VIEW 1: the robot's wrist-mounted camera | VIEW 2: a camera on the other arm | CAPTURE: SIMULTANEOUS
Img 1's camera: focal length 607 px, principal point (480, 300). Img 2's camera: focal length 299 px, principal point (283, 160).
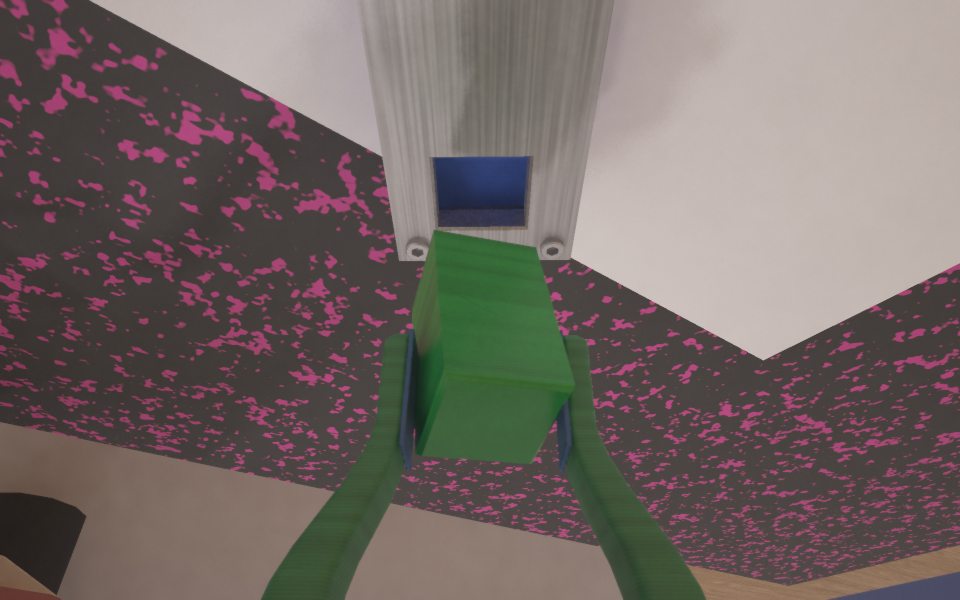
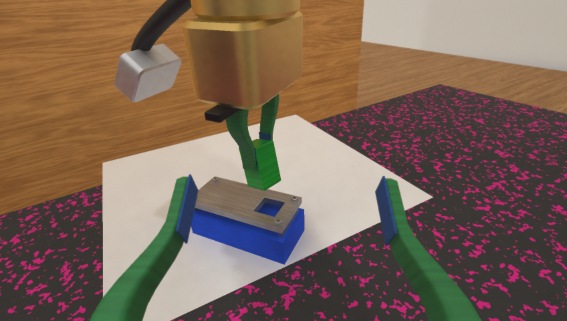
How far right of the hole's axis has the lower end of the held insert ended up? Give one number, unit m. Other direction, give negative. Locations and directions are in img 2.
-0.0022

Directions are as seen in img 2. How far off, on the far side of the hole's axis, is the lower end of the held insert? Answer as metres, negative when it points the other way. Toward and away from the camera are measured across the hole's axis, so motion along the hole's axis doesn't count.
-0.0014

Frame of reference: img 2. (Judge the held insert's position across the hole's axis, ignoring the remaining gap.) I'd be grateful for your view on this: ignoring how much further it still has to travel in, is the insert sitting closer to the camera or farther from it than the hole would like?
closer

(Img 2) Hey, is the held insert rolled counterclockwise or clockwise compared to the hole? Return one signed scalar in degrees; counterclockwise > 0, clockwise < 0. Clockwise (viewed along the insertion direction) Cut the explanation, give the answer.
-16.4

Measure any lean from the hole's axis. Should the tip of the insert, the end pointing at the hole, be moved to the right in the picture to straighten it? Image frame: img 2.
No

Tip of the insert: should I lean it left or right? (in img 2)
Left.

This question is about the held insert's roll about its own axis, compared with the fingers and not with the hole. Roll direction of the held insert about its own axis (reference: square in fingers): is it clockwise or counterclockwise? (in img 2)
Clockwise

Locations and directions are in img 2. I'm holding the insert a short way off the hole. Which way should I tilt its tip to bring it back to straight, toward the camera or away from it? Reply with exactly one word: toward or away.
away
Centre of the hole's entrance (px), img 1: (481, 195)
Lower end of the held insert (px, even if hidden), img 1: (471, 276)
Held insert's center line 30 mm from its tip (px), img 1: (486, 384)
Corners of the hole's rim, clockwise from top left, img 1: (432, 159), (530, 158), (525, 228), (438, 229)
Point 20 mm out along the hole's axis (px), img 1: (482, 257)
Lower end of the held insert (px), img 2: (264, 184)
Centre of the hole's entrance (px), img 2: (269, 206)
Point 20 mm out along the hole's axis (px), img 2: (267, 188)
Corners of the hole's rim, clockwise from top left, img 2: (264, 196), (284, 202), (274, 216), (253, 210)
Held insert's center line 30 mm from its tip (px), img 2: (257, 153)
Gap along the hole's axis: 0.0264 m
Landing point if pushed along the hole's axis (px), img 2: (267, 207)
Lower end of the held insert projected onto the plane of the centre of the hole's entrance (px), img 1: (471, 192)
